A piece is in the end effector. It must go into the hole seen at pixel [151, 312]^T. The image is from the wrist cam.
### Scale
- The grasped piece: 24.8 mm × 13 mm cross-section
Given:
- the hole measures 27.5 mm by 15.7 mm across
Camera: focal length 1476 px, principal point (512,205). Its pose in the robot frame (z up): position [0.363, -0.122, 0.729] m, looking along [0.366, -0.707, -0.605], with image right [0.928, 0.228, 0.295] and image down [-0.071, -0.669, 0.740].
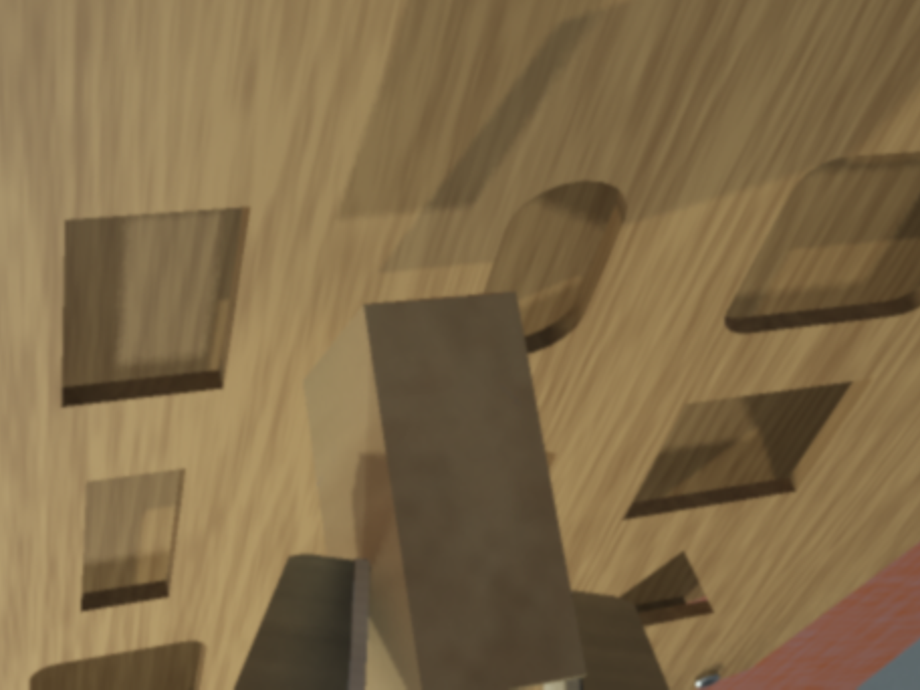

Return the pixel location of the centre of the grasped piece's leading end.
(402,337)
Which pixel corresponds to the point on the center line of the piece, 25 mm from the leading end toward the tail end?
(448,627)
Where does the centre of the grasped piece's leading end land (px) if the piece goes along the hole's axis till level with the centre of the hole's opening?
(370,235)
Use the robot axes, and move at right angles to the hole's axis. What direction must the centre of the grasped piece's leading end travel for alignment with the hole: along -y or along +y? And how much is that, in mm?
-y, 9 mm
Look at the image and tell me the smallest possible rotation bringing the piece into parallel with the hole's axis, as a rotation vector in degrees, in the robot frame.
[-22, 1, 0]
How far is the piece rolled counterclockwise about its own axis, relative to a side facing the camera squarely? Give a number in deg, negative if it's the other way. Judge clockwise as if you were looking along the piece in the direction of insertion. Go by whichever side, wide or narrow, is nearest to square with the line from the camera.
-17
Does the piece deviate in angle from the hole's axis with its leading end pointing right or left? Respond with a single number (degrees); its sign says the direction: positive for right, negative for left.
+6
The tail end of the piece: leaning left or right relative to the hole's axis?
left
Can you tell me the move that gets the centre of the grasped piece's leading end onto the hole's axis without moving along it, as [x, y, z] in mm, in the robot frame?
[-19.6, -8.5, 0.0]
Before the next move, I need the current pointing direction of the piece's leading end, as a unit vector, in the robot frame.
[0.01, 0.37, -0.93]
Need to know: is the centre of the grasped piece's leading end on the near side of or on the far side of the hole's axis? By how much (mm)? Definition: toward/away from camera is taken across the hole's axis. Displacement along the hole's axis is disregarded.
near side, 3 mm
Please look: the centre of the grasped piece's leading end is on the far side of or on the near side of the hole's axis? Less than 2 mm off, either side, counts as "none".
near side
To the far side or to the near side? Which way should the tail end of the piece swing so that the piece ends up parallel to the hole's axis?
near side
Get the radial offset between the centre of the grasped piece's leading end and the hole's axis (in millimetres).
21 mm
